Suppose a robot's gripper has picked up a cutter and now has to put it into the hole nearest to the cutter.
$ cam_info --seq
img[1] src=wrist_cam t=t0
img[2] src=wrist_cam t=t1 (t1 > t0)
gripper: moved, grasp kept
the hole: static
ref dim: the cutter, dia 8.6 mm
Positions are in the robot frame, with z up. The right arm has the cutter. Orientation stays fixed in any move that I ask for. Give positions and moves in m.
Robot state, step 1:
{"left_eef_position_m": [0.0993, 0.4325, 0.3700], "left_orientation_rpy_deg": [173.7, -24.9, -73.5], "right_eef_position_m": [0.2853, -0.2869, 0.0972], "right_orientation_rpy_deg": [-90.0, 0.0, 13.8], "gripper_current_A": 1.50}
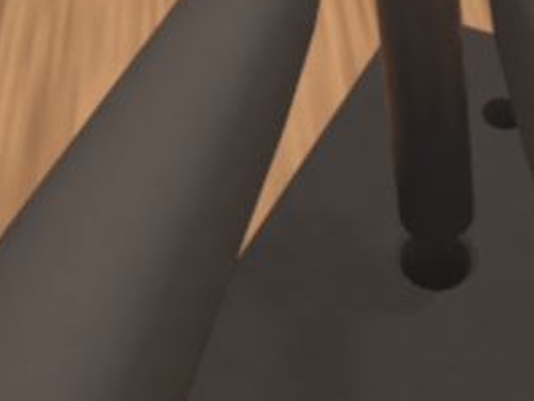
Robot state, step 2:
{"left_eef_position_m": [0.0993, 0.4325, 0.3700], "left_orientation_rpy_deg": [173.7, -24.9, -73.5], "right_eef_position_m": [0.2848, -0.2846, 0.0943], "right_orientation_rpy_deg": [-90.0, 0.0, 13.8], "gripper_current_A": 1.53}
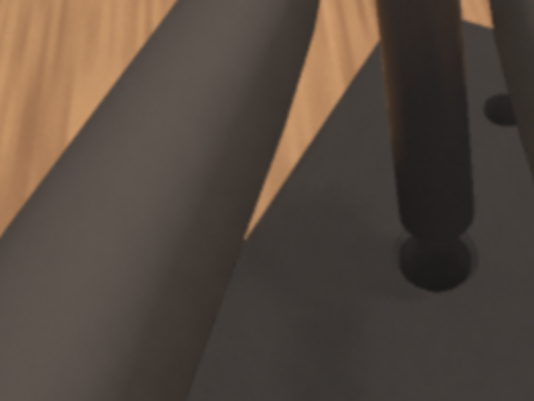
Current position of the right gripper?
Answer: [0.2848, -0.2846, 0.0943]

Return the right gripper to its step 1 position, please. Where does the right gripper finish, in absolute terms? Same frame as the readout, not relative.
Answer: [0.2853, -0.2869, 0.0972]
